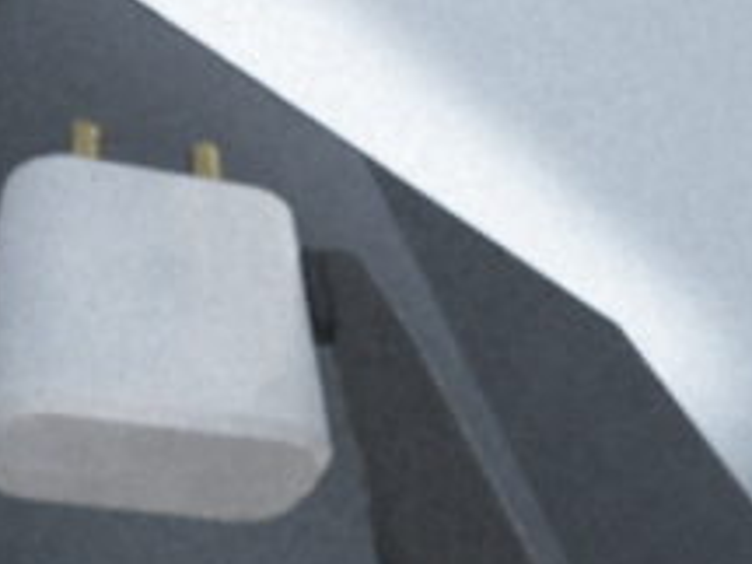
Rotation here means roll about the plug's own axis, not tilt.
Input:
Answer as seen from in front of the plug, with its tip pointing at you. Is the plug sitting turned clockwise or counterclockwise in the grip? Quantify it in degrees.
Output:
Counterclockwise, 14°
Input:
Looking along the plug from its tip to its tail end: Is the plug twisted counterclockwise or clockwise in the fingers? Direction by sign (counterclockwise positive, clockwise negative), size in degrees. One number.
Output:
14
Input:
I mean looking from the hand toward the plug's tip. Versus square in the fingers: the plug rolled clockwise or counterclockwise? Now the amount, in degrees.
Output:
Clockwise, 14°
